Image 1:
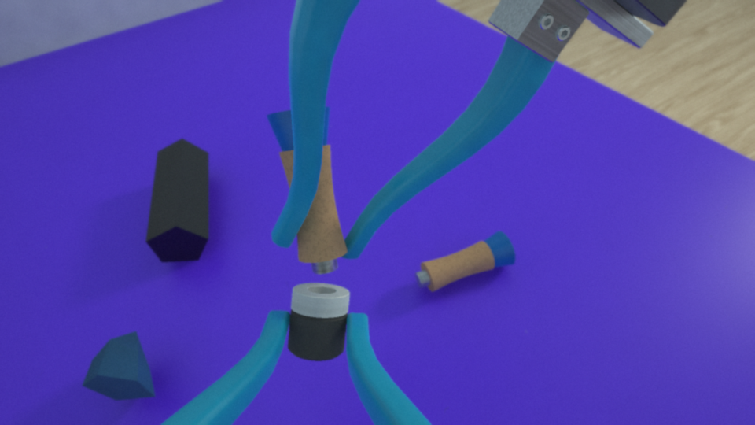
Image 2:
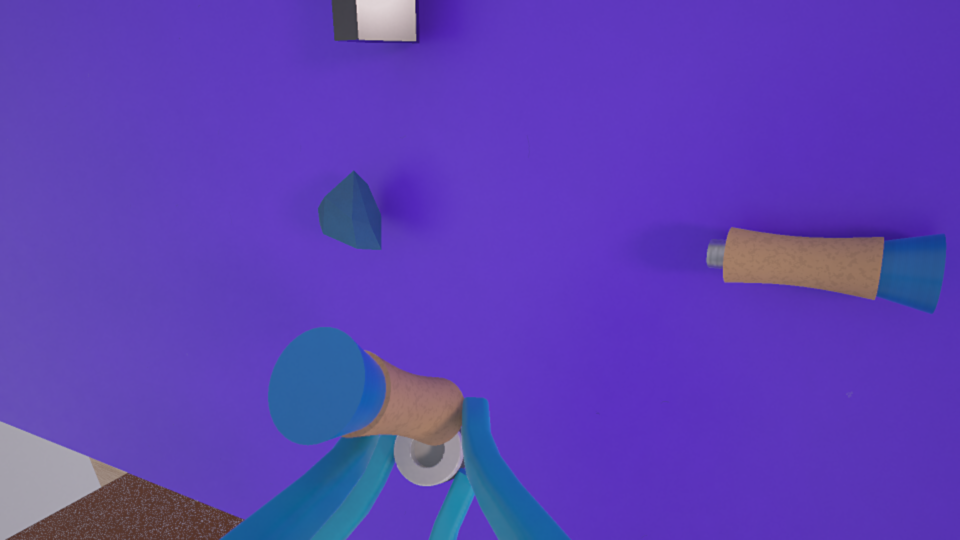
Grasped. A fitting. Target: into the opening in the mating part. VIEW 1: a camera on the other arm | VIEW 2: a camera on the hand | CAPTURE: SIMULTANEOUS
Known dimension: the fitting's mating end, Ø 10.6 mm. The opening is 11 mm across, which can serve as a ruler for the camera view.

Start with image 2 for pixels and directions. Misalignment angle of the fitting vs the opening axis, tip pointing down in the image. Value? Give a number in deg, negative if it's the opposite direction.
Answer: +1.2
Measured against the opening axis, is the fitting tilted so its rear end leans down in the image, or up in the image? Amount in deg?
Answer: Up, 1.2 deg
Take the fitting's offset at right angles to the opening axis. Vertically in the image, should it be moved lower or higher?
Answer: Lower
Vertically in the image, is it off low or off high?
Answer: High
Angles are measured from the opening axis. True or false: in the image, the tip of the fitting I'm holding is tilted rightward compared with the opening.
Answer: True
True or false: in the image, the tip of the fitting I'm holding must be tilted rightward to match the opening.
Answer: False
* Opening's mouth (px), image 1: (321, 289)
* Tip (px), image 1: (325, 269)
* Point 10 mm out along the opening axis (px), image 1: (324, 263)
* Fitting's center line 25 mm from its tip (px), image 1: (315, 210)
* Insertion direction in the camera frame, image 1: [-0.10, 0.99, 0.06]
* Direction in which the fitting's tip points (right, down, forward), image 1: [0.14, 0.97, 0.18]
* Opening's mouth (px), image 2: (427, 449)
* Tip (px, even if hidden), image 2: (444, 412)
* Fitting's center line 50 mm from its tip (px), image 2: (353, 392)
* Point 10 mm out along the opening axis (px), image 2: (420, 448)
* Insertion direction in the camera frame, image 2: [0.11, 0.33, 0.94]
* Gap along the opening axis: 5 mm
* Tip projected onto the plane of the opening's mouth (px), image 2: (446, 413)
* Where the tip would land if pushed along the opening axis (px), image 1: (324, 282)
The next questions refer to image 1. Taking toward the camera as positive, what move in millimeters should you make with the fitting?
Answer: 12 mm
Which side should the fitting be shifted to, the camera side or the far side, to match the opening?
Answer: The camera side, 12 mm.
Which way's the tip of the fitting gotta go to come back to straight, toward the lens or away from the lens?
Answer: Toward
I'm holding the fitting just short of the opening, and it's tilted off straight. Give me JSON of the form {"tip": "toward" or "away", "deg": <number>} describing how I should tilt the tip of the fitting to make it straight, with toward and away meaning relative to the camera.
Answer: {"tip": "toward", "deg": 5.8}
